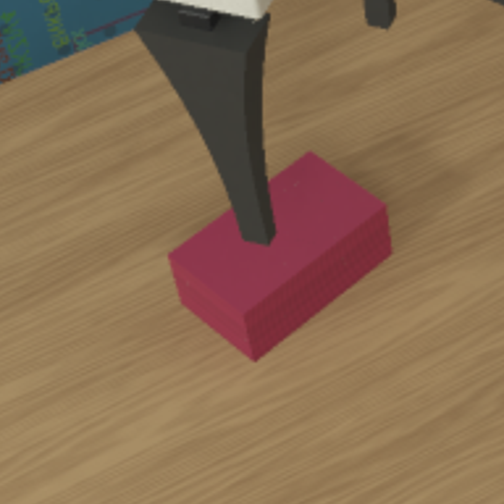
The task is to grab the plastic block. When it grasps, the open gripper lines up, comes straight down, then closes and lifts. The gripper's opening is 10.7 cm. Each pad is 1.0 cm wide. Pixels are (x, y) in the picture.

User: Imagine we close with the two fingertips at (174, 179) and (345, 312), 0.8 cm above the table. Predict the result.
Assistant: It's held firmly, and lifts cleanly.
